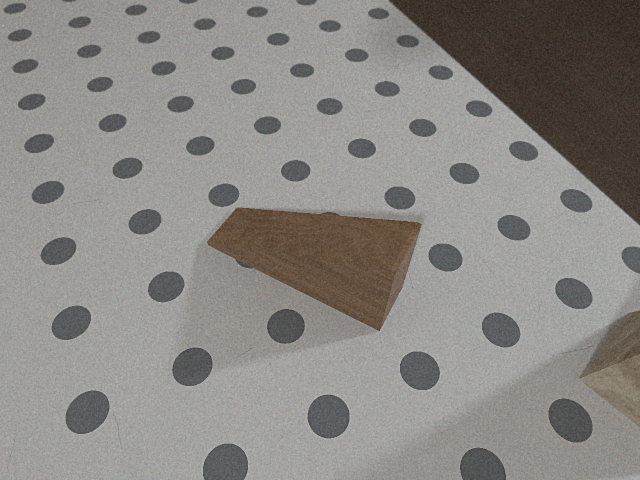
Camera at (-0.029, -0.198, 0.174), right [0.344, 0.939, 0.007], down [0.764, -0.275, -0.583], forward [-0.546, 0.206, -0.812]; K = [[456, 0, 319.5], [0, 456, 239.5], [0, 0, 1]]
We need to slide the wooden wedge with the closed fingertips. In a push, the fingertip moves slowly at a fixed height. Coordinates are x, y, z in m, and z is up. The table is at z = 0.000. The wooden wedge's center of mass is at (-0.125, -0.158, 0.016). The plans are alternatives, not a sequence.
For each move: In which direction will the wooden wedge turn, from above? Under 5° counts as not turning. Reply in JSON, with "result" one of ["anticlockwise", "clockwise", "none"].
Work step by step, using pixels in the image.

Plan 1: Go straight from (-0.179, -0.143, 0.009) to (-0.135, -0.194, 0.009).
Center of mass: (328, 258)
Path: (317, 172) to (239, 273)
Looking along the push, its line passes 0.031 m right of the center of mass.
Pushing on the right turns it counterclockwise.
Answer: {"result": "anticlockwise"}

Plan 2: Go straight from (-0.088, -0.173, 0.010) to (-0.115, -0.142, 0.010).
Center of mass: (328, 258)
Path: (326, 355) to (373, 274)
Looking along the push, its line passes 0.019 m right of the center of mass.
Pushing on the right turns it counterclockwise.
Answer: {"result": "anticlockwise"}

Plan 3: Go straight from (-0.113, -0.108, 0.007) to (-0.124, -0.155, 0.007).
Center of mass: (328, 258)
Path: (443, 258) to (335, 269)
The line of the push goes through the center of mass.
The fingertip meets that side 54° from head-on, so it slides along it, and the force ends up left of the center of mass.
That turns it clockwise.
Answer: {"result": "clockwise"}

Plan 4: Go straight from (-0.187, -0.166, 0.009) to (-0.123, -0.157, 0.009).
Center of mass: (328, 258)
Path: (268, 173) to (331, 271)
Looking along the push, its line passes 0.001 m left of the center of mass.
The fingertip meets that side 57° from head-on, so it slides along it, and the force ends up right of the center of mass.
That turns it counterclockwise.
Answer: {"result": "anticlockwise"}
